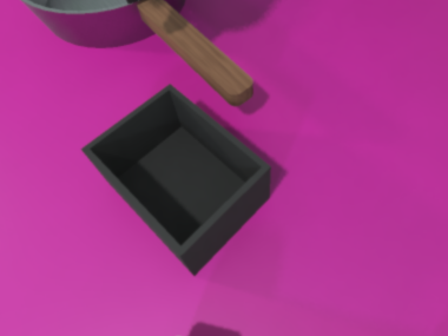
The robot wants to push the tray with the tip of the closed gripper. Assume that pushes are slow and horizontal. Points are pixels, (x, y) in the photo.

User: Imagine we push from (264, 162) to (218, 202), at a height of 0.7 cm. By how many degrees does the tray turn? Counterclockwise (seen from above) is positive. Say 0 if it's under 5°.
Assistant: -30
